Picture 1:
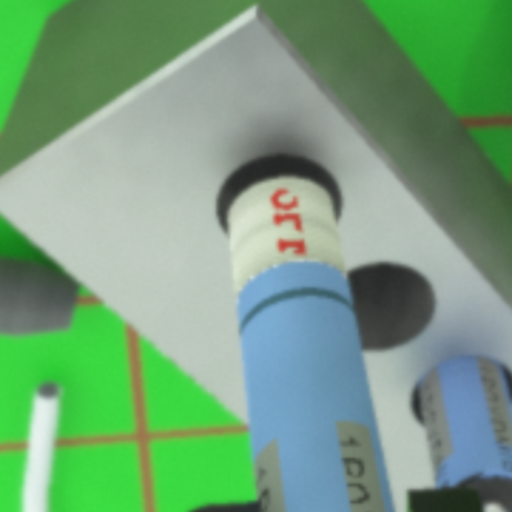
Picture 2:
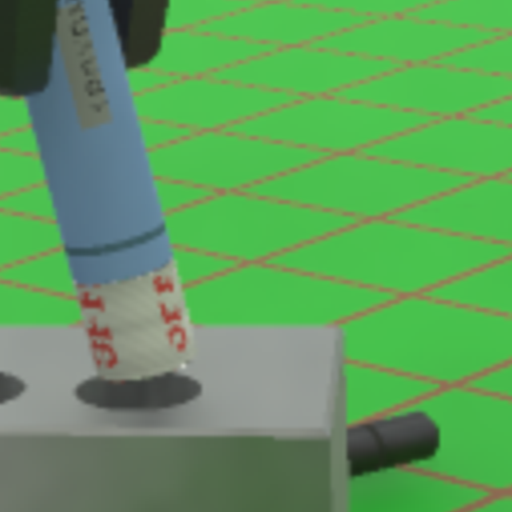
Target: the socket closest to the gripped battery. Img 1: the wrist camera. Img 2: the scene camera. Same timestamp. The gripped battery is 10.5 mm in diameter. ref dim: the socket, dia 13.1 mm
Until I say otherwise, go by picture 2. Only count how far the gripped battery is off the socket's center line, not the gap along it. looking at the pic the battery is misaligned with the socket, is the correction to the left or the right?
to the left
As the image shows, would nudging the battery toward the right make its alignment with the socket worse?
Yes
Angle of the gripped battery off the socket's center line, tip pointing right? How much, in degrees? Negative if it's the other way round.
11
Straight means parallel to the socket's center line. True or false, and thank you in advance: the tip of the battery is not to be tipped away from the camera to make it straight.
False
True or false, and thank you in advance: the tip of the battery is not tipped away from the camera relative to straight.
True
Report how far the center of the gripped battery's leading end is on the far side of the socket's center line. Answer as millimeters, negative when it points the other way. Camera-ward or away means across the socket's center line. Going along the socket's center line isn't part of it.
-1.1
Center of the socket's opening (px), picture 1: [279, 206]
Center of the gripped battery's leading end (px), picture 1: [280, 211]
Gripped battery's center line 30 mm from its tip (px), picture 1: [323, 491]
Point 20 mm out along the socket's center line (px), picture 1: [282, 345]
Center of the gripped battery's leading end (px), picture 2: [147, 366]
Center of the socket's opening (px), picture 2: [137, 390]
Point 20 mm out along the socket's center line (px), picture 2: [130, 207]
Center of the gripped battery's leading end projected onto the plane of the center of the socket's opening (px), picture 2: [148, 393]
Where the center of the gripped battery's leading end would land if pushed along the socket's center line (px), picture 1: [279, 194]
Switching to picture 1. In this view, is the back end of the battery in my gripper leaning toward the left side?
No
